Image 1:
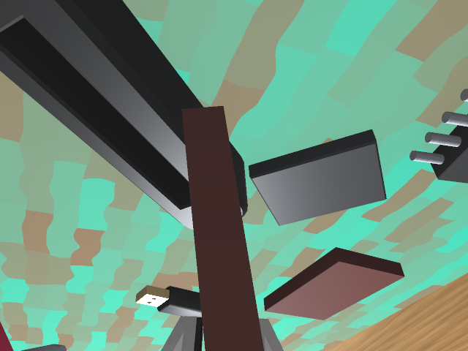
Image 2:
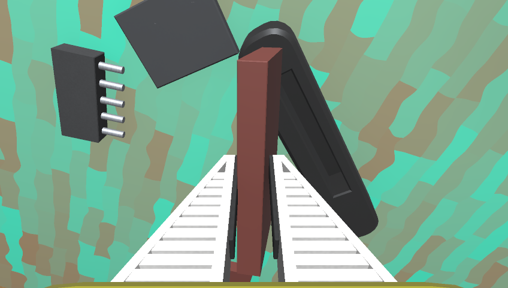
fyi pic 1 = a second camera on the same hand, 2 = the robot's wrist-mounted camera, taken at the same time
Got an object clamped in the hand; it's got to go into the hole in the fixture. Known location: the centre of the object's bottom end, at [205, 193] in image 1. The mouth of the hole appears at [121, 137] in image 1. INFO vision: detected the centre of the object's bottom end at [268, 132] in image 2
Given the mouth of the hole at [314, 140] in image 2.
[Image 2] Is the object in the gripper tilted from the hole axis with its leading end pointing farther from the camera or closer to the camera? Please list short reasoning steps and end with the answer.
Leading end at [268, 132]
30 mm back along its center line: [255, 167]
If it were straight, that would be at [265, 181]
The difference has a component of 13.9 px closer to the camera
At about 2.9 px/mm, that's 13.9 / 2.9 = 4.8 mm
Its back end leans asin(4.8 / 30) = 9° that way, so its leading end points farther from the camera
Answer: farther
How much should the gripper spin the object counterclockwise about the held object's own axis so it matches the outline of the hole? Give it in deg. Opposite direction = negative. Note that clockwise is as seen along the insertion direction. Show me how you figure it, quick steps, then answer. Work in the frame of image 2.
Across its leading end, its midline runs from [259, 132] to [278, 133]
Matched to the hole, that would run from [260, 136] to [277, 129]
So it's rolled about 29° clockwise
Answer: 29
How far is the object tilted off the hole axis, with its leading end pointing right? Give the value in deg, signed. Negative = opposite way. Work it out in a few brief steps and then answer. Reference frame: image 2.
Leading end at [268, 132]
30 mm back along its center line: [255, 167]
If it were straight, that would be at [265, 181]
The difference has a component of 8.1 px left
At about 3.49 px/mm, that's 8.1 / 3.49 = 2.3 mm
Its back end leans asin(2.3 / 30) = 4° that way, so its leading end points right
Answer: 4
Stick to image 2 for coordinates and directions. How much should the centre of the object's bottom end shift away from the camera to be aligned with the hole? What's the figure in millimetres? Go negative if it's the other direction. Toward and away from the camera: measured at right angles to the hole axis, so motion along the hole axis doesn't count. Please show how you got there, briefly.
Image 2: leading end at [268, 132], hole at [314, 140]
Image 1: leading end at [205, 193], hole at [121, 137]
Let g be the gap along the axis, d the offset away from image 2's camera, and s the offset to the right in image 2
s ≈ -17.4 mm
In image 2 it looks -6.2 mm out along the axis: 0.5 g + 0.86 d + 0.12 s = -6.2
In image 1 it looks 9.0 mm out along the axis: 0.73 g - 0.63 d + 0.29 s = 9.0
Solving: g = 10.1 mm, d = -10.6 mm
Answer: 10.6
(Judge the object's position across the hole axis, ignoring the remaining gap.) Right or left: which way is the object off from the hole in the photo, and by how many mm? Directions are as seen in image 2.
Left, 17.4 mm
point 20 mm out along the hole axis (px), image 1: [108, 210]
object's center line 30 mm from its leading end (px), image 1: [221, 329]
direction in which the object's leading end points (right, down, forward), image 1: [-0.14, -0.85, 0.50]
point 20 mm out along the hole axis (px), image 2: [320, 168]
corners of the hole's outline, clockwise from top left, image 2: [272, 80], [291, 70], [350, 190], [333, 196]
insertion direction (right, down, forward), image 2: [0.07, -0.50, 0.86]
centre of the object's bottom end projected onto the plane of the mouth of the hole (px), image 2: [269, 120]
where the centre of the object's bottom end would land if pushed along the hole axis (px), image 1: [204, 160]
